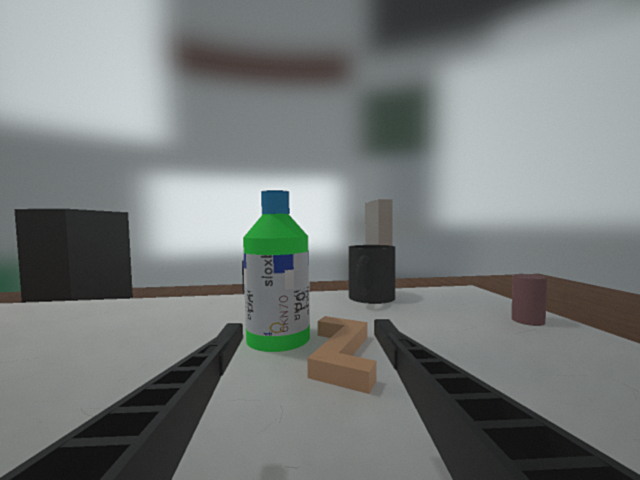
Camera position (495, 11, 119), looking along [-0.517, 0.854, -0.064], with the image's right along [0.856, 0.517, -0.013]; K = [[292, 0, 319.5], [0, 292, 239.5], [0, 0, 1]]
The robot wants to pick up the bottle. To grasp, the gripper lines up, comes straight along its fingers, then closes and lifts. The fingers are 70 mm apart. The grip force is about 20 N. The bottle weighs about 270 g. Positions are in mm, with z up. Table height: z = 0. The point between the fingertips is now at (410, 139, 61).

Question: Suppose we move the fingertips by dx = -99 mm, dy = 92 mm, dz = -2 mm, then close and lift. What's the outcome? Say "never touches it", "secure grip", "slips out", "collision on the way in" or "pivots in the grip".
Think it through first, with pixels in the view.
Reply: Open fingertips: (240, 283) and (311, 282)
Their height above the table: 59 mm
Way in: clear.
The fingers overlap it by 24 mm from their tips.
Width at the pads: 61 mm
Once gripped, the pads press on it about 15° from head-on.
Weight: about 270 g
Center of mass: (277, 279)
The pads can hold that.
Answer: secure grip
